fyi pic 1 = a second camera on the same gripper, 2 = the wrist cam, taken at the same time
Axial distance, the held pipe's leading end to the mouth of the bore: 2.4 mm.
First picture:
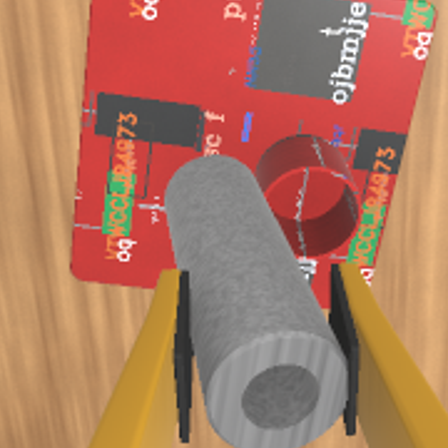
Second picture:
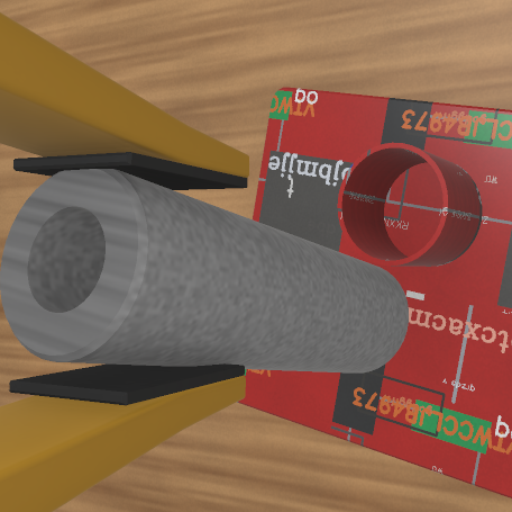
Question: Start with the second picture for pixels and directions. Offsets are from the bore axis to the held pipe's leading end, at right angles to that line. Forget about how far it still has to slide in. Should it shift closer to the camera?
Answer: Yes
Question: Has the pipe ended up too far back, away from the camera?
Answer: Yes
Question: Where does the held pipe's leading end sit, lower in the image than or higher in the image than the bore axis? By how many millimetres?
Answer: 29.0 mm lower
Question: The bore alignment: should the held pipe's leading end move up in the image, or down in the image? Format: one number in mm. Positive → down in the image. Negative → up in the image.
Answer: -29.0
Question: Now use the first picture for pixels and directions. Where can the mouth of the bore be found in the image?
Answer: (310, 214)
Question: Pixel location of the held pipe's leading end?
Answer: (212, 199)
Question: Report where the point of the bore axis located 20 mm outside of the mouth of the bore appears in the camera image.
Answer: (318, 247)
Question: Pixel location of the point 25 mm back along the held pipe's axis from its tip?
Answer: (226, 240)
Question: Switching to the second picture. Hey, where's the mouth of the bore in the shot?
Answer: (390, 204)
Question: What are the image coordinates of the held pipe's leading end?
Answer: (358, 317)
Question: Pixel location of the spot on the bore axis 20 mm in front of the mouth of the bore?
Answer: (351, 196)
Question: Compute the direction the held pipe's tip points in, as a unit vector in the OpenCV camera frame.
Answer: [0.39, 0.17, 0.90]
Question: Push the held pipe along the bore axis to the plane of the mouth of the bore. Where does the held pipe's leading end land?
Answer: (363, 317)
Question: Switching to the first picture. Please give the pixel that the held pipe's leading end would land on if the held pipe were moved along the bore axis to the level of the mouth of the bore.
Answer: (212, 195)
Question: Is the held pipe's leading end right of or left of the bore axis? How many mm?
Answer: 28.1 mm left
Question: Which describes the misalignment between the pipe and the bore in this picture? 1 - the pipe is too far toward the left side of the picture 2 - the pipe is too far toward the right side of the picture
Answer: 1
